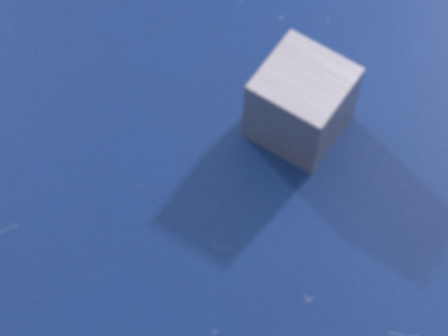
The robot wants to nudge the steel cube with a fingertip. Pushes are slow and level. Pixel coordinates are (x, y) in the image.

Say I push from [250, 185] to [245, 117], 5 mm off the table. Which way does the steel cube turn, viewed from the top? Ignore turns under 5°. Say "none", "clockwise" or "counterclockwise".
clockwise

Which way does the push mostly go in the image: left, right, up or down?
up
